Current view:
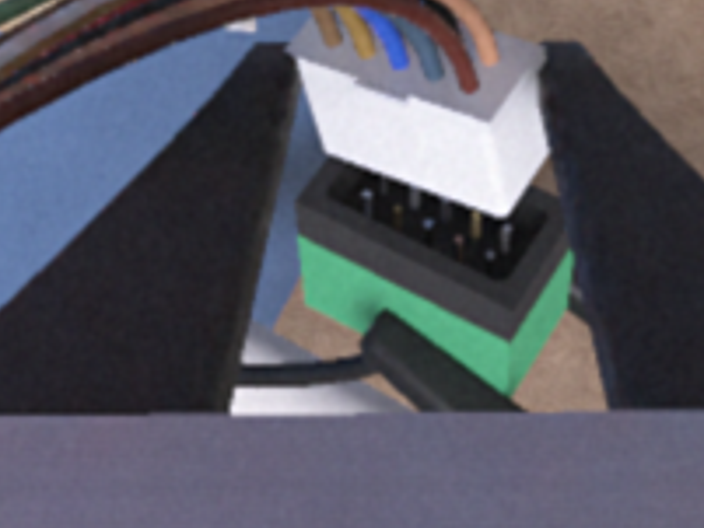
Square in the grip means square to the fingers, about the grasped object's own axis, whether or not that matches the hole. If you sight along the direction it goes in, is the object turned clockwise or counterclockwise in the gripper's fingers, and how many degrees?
Clockwise, 31.5 degrees
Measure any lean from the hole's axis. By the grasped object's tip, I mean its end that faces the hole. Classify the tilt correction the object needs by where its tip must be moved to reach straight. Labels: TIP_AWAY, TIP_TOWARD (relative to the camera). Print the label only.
TIP_AWAY
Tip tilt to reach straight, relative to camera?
4.6° away from the camera.
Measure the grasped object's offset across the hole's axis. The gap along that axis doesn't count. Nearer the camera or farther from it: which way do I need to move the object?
Farther from it.
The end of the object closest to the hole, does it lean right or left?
It leans right.
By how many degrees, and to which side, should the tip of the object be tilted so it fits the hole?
9.5° to the left
